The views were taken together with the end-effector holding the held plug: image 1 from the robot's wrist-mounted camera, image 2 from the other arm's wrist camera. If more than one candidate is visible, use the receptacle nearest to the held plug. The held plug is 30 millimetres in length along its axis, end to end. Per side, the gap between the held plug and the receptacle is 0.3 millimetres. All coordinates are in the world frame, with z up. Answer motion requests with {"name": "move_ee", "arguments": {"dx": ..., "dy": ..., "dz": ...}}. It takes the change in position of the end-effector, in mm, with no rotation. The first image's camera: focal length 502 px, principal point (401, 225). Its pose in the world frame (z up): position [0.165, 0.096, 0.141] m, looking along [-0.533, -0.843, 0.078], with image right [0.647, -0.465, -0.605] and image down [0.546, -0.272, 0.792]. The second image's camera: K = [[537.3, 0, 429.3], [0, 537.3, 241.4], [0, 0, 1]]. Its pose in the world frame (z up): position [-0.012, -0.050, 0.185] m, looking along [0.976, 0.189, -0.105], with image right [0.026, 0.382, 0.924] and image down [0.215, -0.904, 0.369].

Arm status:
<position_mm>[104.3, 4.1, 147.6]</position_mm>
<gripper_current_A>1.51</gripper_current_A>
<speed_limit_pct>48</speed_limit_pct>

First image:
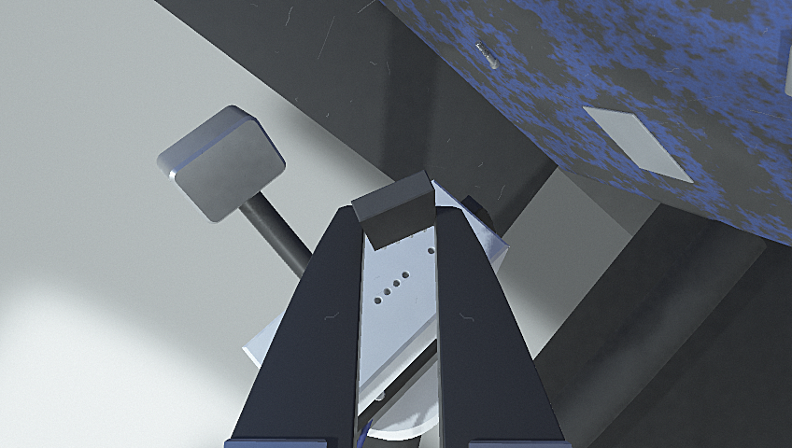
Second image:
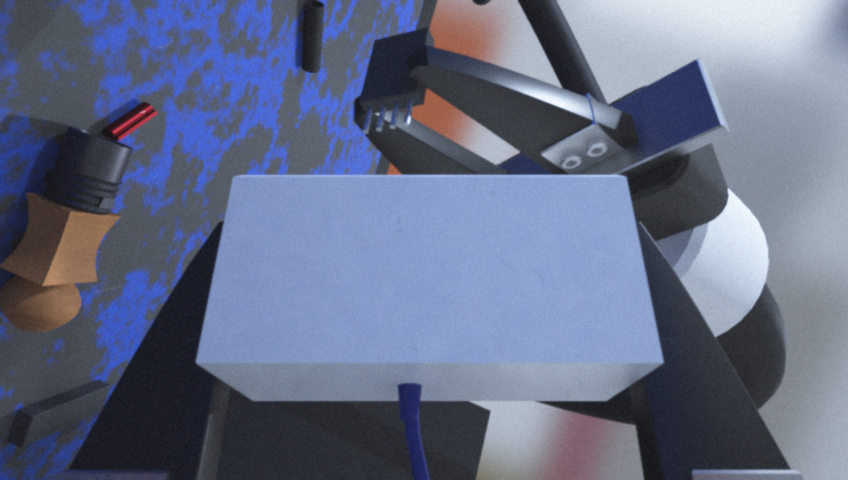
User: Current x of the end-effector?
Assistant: 104.3
